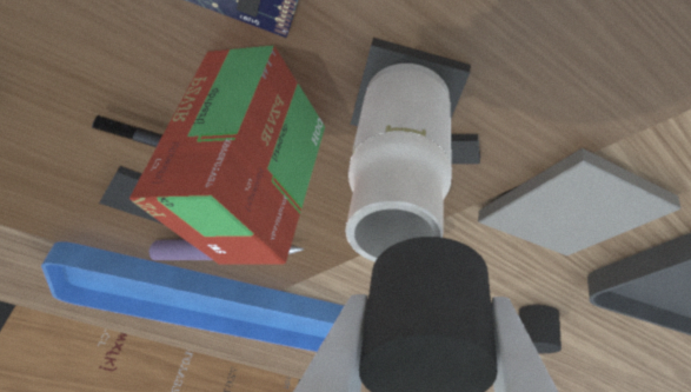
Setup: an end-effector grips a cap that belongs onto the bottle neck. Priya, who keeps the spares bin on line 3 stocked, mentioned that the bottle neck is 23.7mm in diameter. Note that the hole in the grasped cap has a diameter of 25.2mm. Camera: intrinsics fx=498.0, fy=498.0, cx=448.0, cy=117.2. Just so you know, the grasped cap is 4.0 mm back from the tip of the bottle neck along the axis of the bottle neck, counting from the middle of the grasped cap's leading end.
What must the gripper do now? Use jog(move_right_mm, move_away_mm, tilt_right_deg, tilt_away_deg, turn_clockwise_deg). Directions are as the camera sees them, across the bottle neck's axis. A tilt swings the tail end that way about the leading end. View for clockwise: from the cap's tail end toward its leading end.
jog(-9.4, -9.3, 0, 2, 0)
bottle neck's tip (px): (394, 236)
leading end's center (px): (430, 275)
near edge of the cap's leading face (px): (434, 235)
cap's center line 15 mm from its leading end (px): (429, 330)
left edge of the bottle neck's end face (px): (347, 234)
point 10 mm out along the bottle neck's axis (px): (390, 271)
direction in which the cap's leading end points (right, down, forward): [-0.01, -0.58, 0.82]
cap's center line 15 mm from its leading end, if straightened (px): (428, 331)
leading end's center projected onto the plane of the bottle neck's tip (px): (430, 261)
